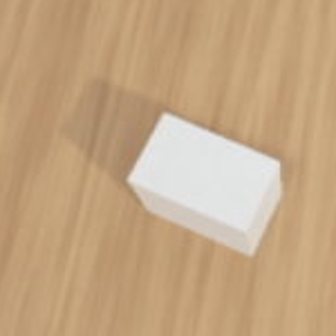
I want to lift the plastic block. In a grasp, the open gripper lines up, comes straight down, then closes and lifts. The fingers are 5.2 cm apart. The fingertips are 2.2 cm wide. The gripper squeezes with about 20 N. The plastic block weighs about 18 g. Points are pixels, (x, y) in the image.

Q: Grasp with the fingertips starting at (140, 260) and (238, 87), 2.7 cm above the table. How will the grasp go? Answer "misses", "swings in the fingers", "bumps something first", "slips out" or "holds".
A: holds
